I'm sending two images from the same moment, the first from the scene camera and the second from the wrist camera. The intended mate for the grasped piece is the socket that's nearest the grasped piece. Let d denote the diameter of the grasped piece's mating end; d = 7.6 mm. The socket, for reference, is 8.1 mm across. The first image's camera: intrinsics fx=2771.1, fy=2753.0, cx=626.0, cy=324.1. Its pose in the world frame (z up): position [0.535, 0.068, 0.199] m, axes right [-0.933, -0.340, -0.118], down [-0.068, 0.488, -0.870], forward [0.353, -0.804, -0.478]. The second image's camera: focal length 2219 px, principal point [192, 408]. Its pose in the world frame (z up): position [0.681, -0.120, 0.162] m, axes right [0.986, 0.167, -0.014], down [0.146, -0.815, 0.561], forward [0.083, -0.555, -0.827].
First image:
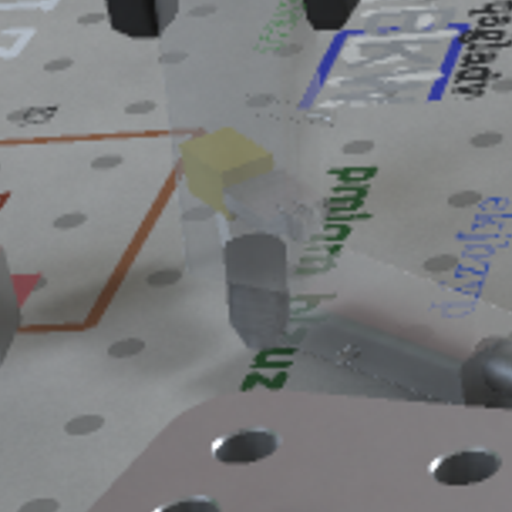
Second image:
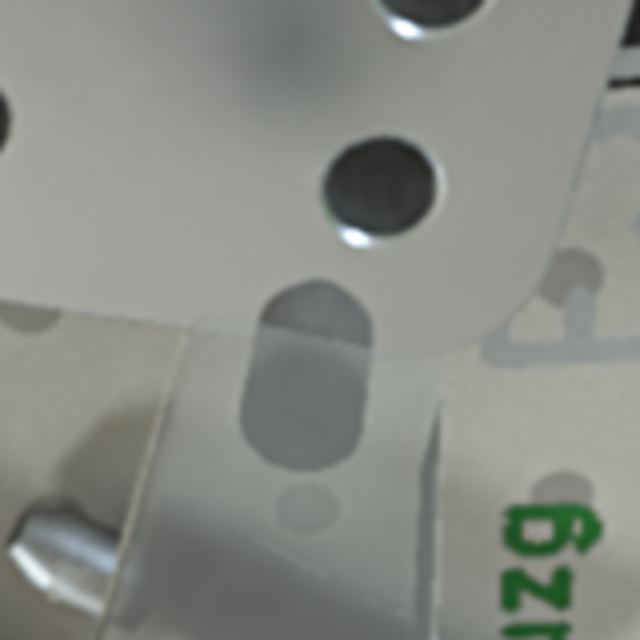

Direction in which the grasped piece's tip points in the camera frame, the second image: [0.13, -0.56, 0.82]
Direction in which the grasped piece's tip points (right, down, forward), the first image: [0.00, 0.87, 0.50]
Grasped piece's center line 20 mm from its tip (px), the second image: [290, 484]
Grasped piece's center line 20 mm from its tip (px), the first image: [251, 200]
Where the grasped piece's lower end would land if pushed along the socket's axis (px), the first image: [283, 443]

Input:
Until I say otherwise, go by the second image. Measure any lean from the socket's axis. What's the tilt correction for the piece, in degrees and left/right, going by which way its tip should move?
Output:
7° left

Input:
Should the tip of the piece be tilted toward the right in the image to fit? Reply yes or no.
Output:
no
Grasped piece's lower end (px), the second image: [319, 306]
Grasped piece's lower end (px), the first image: [262, 341]
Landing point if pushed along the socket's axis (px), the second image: [312, 195]
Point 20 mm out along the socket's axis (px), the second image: [399, 342]
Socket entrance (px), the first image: [246, 445]
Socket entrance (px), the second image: [381, 191]

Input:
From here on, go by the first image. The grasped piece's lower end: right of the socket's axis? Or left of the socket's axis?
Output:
Right

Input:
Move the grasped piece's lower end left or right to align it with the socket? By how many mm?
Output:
4.6 mm left

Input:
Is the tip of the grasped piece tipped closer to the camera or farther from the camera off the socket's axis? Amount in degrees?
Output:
3° farther

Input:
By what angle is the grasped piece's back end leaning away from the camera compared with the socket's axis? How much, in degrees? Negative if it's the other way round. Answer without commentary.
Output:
-3
